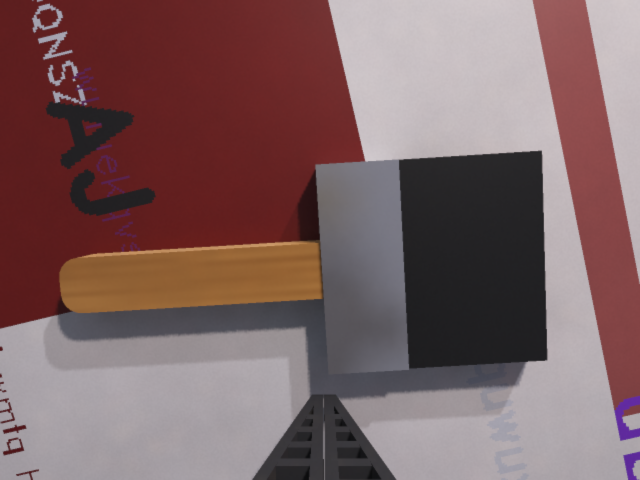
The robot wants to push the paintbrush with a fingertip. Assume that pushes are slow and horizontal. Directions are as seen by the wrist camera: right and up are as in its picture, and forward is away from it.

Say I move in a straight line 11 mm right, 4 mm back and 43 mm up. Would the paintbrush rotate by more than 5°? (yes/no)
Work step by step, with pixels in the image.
The push goes from (323, 400) to (357, 272).
In the image, it goes mostly up.
The center of mass is at (356, 266).
The push's line passes through the center of mass.
Pushing up, through the center of mass, slides it with almost no turn.
Answer: no

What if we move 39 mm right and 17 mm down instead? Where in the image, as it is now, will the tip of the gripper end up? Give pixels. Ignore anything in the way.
(438, 451)
